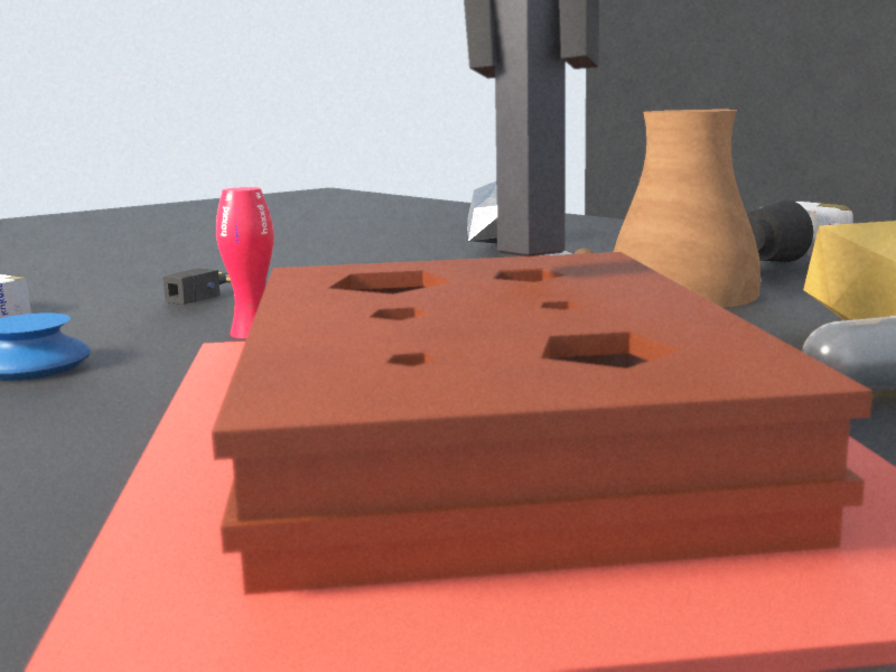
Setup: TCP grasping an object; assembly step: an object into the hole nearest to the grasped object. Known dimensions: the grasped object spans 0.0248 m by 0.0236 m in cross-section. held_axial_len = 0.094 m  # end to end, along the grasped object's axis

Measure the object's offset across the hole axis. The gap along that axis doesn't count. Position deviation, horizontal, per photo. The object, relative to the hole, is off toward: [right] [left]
Right
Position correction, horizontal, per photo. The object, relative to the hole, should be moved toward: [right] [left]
Left
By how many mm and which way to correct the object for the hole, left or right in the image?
1.8 mm left
